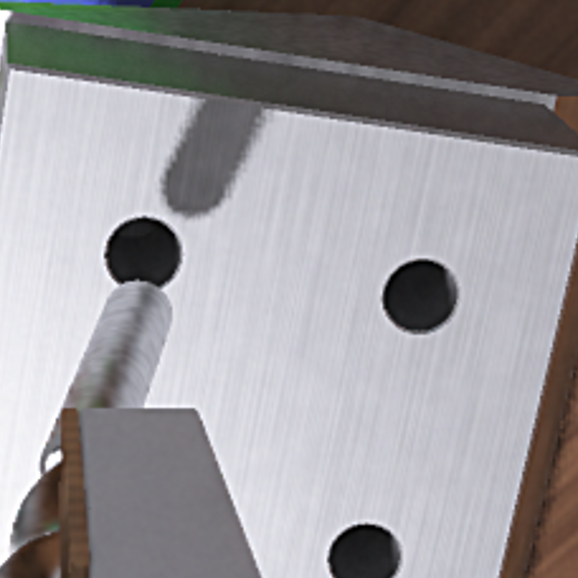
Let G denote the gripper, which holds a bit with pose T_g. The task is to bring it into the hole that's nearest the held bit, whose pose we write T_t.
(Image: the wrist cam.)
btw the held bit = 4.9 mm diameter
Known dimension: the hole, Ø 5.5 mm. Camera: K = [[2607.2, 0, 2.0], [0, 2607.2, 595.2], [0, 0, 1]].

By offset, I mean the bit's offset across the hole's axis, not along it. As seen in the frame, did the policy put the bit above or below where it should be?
Below
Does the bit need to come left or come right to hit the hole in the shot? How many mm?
Right, 0.9 mm
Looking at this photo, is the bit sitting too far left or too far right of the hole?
It's sitting too far left.
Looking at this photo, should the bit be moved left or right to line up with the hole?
It should be moved right.
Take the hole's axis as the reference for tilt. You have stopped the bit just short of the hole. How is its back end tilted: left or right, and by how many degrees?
Left, 9°
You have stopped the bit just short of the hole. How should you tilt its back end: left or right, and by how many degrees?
Right, 9°
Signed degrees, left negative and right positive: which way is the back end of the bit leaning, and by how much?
-9°
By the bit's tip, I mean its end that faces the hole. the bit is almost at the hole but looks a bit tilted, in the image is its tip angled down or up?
its tip is angled up.
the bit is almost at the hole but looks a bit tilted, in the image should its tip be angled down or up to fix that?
its tip should be angled down.
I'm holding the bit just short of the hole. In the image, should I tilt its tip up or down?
Down
